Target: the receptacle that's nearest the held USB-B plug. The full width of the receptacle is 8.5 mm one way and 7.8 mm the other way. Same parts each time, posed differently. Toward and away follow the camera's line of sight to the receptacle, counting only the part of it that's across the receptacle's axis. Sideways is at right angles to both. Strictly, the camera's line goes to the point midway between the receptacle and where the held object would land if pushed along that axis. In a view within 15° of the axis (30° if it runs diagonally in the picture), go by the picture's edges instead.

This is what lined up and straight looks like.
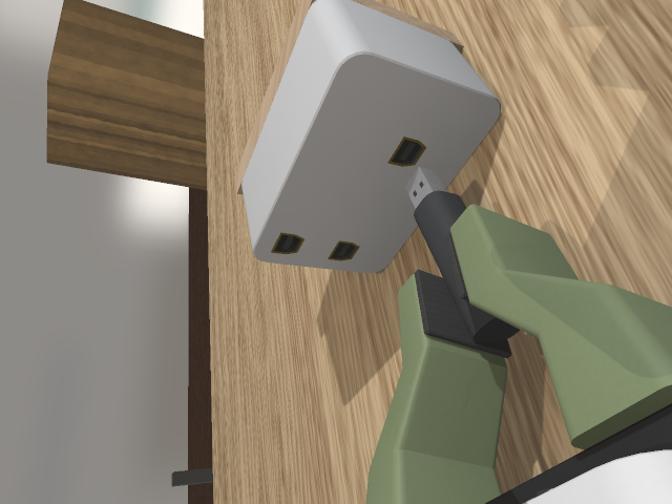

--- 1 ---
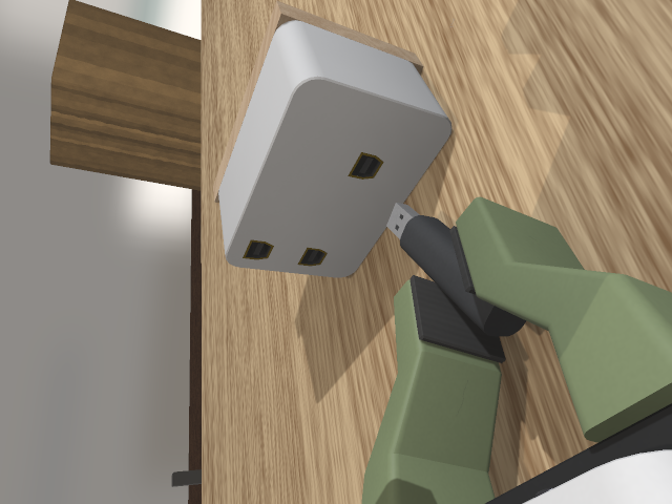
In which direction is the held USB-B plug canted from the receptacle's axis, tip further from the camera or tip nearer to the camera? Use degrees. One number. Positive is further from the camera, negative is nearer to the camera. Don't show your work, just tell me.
13.3

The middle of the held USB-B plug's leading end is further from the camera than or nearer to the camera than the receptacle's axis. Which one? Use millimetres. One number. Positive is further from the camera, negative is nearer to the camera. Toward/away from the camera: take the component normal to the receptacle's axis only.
3.9

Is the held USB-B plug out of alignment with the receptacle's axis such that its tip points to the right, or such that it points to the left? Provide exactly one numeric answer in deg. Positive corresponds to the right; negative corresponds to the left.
-14.1

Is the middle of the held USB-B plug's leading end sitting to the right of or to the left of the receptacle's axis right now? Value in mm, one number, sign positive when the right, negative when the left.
3.7

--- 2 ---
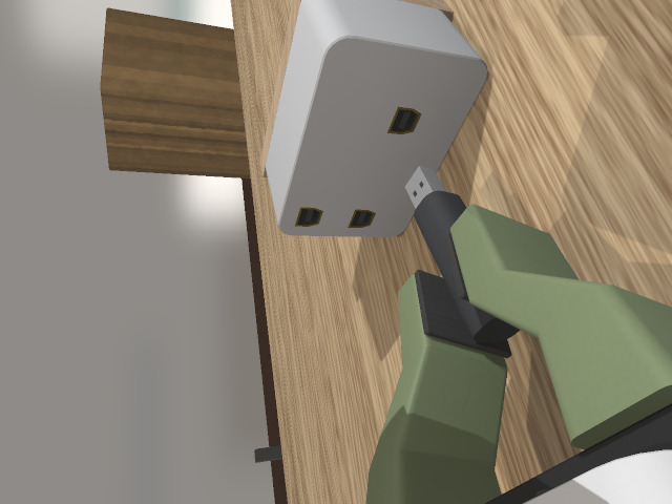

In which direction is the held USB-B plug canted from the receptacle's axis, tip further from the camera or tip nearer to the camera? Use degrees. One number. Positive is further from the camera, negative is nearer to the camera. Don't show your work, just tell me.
0.4

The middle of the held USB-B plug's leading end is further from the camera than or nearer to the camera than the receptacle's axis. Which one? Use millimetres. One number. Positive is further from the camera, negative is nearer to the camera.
-3.7

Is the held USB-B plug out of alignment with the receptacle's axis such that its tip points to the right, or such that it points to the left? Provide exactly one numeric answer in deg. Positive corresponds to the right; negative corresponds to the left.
-0.4

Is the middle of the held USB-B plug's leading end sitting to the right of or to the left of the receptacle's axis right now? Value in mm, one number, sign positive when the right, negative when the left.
-3.7

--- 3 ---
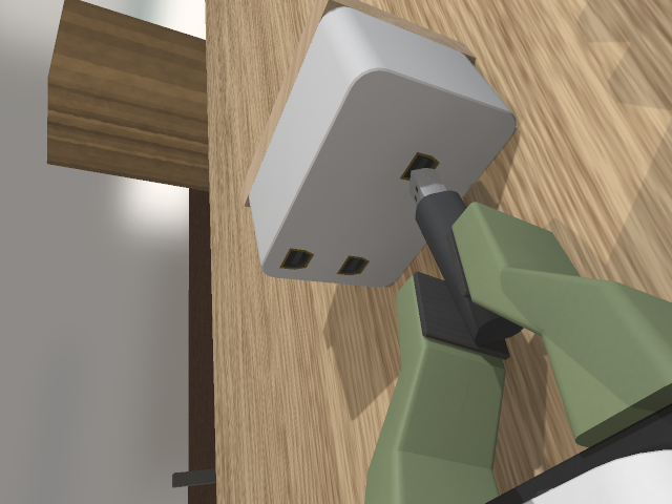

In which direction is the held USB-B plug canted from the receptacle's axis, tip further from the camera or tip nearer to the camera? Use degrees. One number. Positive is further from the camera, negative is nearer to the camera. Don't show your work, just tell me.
0.0

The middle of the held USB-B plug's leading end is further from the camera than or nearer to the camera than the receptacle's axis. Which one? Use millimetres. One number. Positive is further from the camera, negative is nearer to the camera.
-1.8

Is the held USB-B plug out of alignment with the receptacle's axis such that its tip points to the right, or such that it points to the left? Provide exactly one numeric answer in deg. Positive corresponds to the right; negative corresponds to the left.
0.0

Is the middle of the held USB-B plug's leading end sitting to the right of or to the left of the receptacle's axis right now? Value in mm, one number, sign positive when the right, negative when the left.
-1.2
